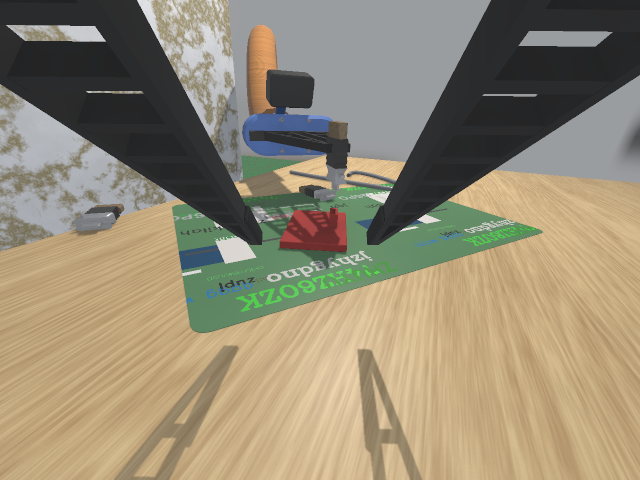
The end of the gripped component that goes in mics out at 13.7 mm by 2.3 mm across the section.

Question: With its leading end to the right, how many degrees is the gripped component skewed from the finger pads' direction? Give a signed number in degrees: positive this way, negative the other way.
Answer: 2
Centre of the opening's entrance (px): x=334, y=211
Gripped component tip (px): x=335, y=189
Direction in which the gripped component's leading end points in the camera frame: [-0.02, 0.89, 0.45]
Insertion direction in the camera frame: [-0.03, 0.91, 0.42]
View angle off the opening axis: 72°
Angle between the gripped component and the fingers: 91°
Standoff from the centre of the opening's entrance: 21.5 mm
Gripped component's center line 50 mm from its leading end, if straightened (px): x=338, y=129
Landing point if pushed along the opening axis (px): x=333, y=212
